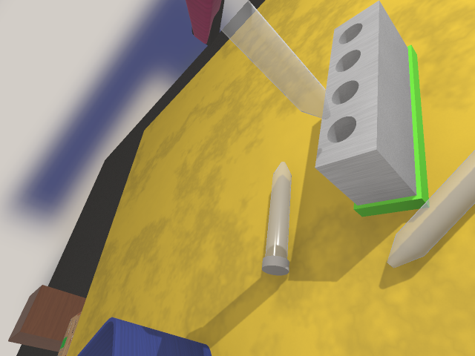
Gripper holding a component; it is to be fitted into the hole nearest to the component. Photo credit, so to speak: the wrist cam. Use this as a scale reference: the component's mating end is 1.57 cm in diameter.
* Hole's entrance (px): [341, 129]
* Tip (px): [327, 116]
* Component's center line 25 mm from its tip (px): [298, 85]
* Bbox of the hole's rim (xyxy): [327, 116, 356, 142]
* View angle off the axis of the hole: 51.6°
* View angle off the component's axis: 55.1°
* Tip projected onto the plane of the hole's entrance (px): [340, 130]
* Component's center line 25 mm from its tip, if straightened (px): [298, 85]
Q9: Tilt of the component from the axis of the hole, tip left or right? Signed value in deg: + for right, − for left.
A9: -0.3
